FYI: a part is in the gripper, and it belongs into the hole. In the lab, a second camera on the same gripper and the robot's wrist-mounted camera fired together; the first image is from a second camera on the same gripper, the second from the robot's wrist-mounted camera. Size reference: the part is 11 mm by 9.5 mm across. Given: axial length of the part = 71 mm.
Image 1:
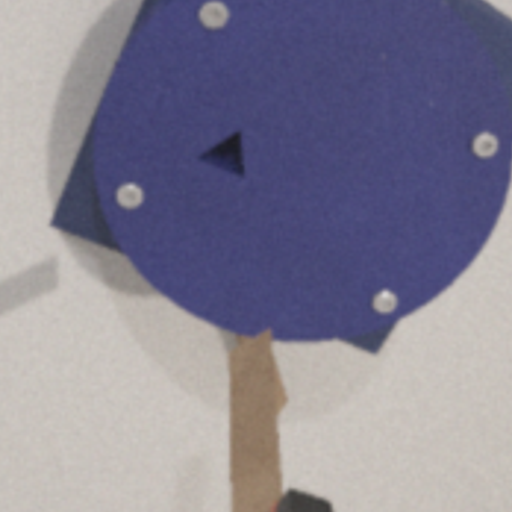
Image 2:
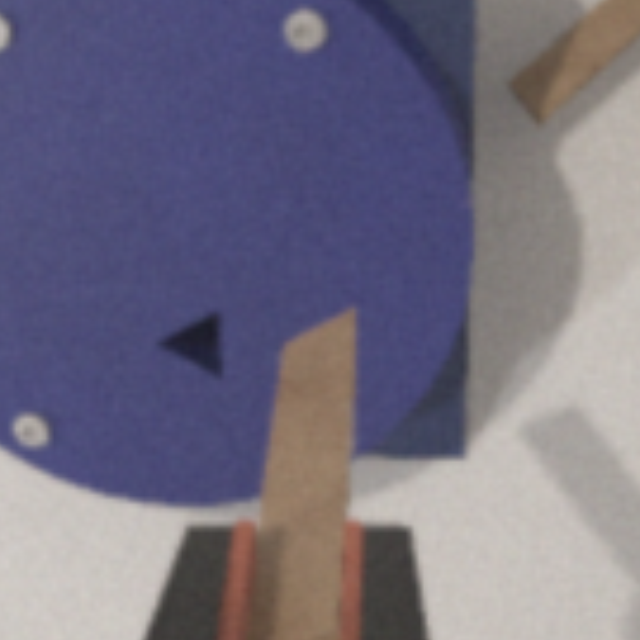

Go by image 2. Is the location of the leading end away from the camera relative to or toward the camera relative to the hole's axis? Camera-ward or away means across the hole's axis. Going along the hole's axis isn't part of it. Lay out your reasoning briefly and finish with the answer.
Image 2: leading end at (331, 345), hole at (198, 344)
Image 1: leading end at (257, 350), hole at (226, 155)
Let g be the gap along the axis, d the offset away from image 2's camera, and s the offset to the right in image 2
s ≈ 19.0 mm
In image 2 it looks -5.3 mm out along the axis: 0.47 g + 0.88 d - 0.07 s = -5.3
In image 1 it looks 41.4 mm out along the axis: 0.38 g - 0.57 d + 0.73 s = 41.4
Solving: g = 36.5 mm, d = -24.0 mm
Answer: toward
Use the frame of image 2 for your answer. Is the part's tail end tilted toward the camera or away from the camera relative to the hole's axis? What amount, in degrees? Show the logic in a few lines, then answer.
Leading end at (331, 345)
50 mm back along its center line: (314, 548)
If it were straight, that would be at (301, 560)
The difference has a component of 13.6 px toward the camera
At about 7.76 px/mm, that's 13.6 / 7.76 = 1.8 mm
Its tail end leans asin(1.8 / 50) = 2° that way, so its leading end points away from the camera
Answer: toward, 2 deg
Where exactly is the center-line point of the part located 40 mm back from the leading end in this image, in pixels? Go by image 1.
(264, 481)
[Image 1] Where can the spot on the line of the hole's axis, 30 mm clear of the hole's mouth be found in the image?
(225, 211)
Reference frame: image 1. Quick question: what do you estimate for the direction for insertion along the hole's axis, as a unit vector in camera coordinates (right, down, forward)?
[0.01, -0.61, 0.80]
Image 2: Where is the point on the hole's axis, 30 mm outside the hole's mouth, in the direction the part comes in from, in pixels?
(169, 437)
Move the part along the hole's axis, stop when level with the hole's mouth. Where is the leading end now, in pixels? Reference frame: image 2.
(345, 240)
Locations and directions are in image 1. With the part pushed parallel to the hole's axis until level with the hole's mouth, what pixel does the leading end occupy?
(254, 267)
